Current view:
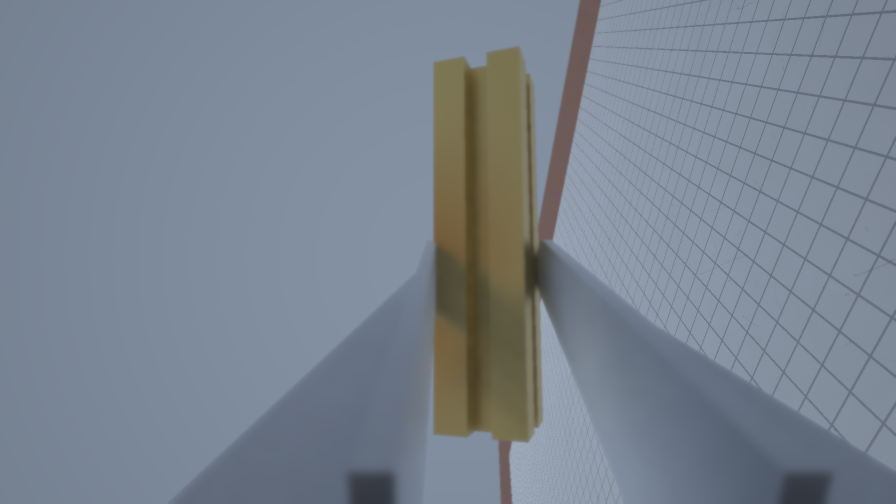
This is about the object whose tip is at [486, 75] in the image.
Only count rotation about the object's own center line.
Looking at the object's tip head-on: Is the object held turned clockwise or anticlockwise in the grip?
Clockwise
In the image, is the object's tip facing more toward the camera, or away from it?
Away
